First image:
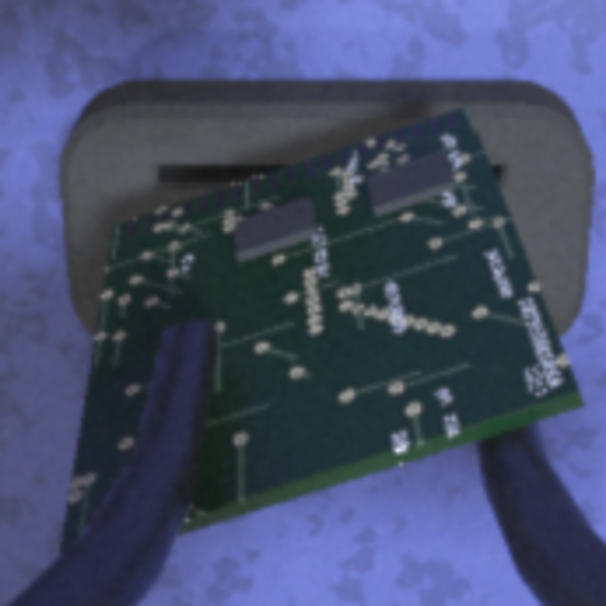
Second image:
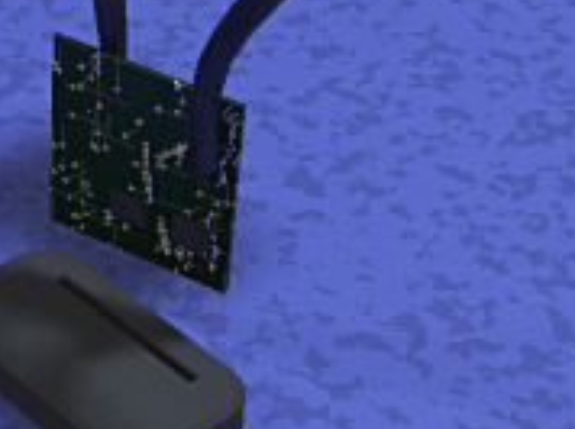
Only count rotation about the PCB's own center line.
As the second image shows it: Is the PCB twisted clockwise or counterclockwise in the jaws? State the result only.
Counterclockwise
